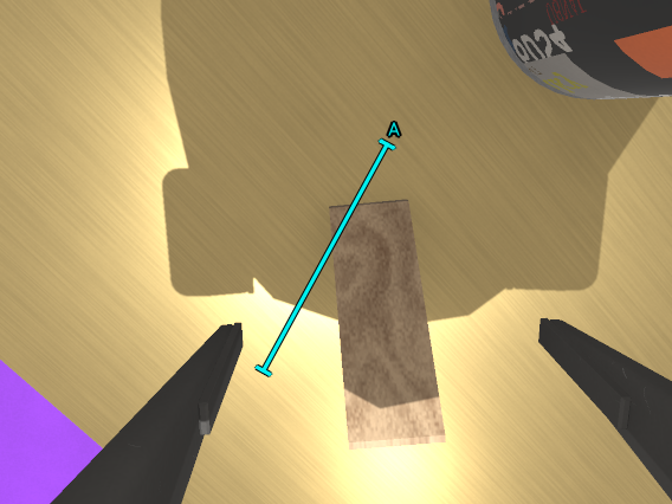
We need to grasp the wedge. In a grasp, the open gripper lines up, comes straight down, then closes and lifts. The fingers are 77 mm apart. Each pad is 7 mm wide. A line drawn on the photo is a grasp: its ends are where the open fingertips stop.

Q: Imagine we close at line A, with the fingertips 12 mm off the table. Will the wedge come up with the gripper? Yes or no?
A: No
